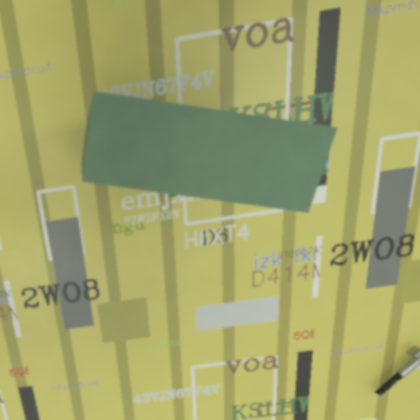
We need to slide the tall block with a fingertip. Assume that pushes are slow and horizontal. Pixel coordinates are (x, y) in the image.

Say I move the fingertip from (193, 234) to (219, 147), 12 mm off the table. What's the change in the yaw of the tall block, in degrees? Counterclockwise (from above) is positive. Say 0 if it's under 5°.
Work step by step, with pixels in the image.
In the image, it goes mostly up.
The center of mass is at (168, 153). Projected to the push's height, it's at (151, 152).
The push's line passes right of the center of mass.
Pushing up, right of the center of mass, turns it counterclockwise.
Answer: 20
